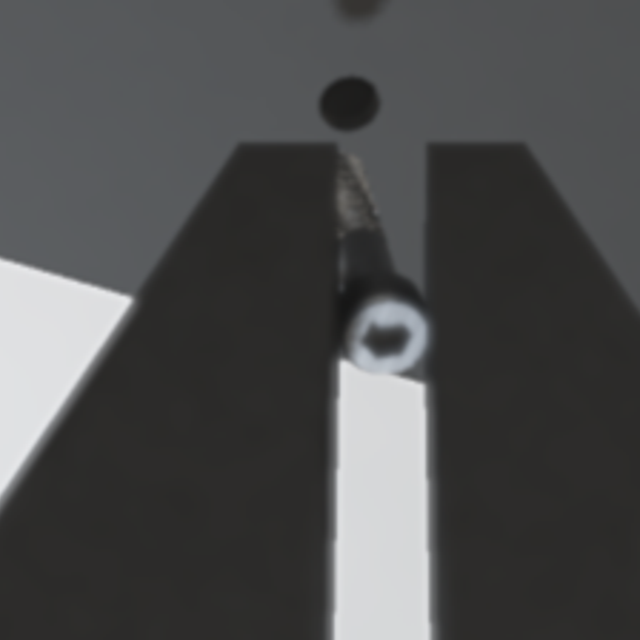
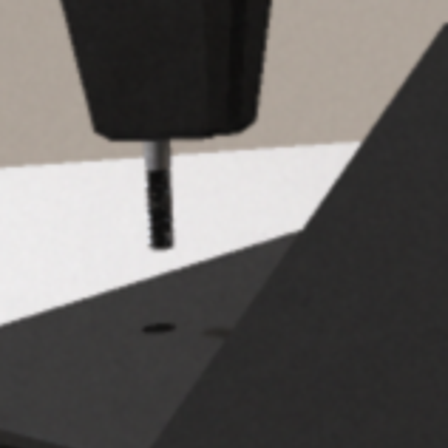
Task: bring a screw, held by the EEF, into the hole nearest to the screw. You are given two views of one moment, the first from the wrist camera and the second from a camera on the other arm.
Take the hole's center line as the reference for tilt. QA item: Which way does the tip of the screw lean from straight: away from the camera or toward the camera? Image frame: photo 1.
The tip leans 2° away from the camera.
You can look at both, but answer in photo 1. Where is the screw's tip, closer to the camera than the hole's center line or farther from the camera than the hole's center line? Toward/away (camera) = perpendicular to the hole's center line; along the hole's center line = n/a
closer
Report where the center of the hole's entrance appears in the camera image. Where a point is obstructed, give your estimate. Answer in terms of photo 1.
[349, 104]
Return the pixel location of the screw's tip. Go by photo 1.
[338, 174]
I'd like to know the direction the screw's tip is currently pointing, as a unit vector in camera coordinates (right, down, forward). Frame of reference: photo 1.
[-0.15, -0.50, 0.85]
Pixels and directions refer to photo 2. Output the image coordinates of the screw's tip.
[161, 247]
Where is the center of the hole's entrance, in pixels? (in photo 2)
[159, 328]
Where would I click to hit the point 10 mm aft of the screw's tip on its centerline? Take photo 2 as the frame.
[157, 158]
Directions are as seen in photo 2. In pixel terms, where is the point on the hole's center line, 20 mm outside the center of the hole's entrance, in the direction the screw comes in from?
[144, 150]
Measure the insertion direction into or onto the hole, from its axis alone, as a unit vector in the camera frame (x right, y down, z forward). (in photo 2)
[0.03, 0.97, 0.23]
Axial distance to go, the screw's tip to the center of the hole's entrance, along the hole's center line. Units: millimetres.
9 mm
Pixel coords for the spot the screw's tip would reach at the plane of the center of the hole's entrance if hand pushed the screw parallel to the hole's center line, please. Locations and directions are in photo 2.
[167, 323]
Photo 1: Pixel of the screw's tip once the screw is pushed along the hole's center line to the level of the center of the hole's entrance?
[317, 103]
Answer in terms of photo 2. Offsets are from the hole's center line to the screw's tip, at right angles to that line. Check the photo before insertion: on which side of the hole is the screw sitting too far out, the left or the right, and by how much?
The right, 1 mm
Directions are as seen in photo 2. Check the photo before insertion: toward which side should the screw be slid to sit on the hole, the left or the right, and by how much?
The left, 1 mm
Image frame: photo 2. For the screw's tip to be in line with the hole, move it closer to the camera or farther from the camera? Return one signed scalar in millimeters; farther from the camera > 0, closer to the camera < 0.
-2
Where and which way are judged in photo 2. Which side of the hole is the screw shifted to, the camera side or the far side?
The far side, 2 mm.
